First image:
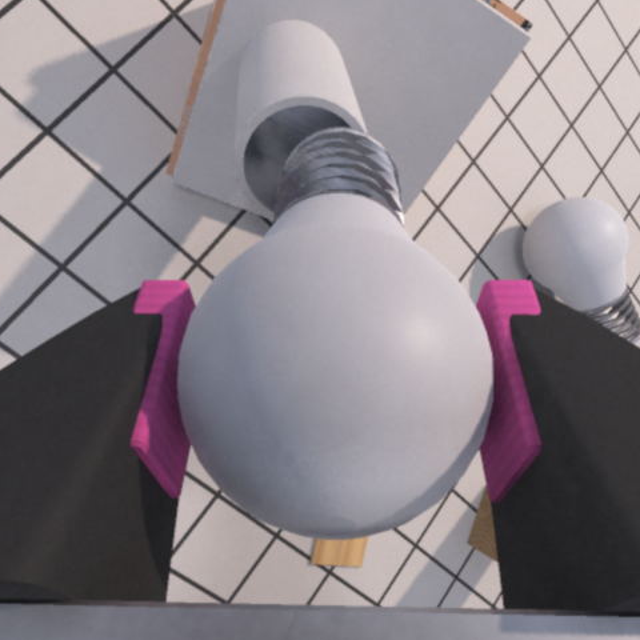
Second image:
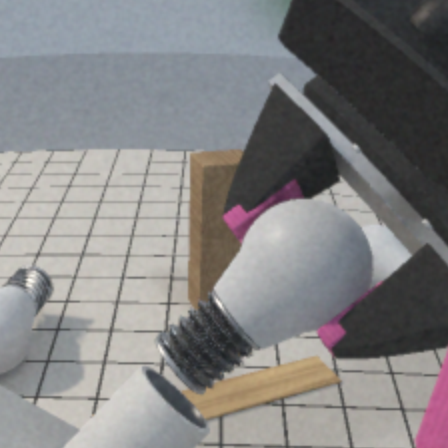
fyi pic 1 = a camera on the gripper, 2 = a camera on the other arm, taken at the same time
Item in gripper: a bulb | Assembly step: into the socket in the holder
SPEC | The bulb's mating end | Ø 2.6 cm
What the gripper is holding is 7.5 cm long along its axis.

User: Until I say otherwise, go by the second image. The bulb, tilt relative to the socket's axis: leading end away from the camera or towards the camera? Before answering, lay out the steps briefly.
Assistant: If it were straight, the bulb would be seen about 81° from end-on
It's seen about 78° from end-on
Its rear end leans 81 - 78 = 3° towards the camera, so its leading end points away from the camera
Answer: away

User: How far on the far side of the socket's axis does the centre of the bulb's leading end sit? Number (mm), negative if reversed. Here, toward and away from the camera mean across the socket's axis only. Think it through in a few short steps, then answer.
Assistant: The second image: leading end at (178, 366), socket at (176, 398)
The first image: leading end at (339, 183), socket at (303, 167)
Let g be the gap along the axis, d the offset away from the second image's camera, and s the offset to the right in the second image
s ≈ -7.0 mm
In the second image it looks 8.2 mm out along the axis: 0.98 g + 0.2 d = 8.2
In the first image it looks 4.1 mm out along the axis: 0.47 g + 0.85 d + 0.23 s = 4.1
Solving: g = 7.9 mm, d = 2.4 mm
Answer: 2.4

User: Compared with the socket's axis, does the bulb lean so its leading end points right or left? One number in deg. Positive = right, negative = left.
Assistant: -7

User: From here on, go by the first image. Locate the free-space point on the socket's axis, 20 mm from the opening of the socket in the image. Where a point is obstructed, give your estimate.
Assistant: (310, 217)

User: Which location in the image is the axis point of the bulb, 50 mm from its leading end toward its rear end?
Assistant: (334, 357)

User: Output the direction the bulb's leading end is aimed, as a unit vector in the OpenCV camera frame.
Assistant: [0.04, -0.75, 0.66]

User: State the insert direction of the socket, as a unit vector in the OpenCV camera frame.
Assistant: [-0.09, -0.75, 0.66]

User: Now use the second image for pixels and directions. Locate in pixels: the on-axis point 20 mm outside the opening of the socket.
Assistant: (218, 356)

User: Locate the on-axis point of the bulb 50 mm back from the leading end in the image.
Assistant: (296, 272)

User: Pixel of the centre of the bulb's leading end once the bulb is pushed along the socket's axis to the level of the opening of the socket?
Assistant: (162, 383)

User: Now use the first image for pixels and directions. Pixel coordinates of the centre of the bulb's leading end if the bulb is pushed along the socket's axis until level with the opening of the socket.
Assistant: (335, 165)
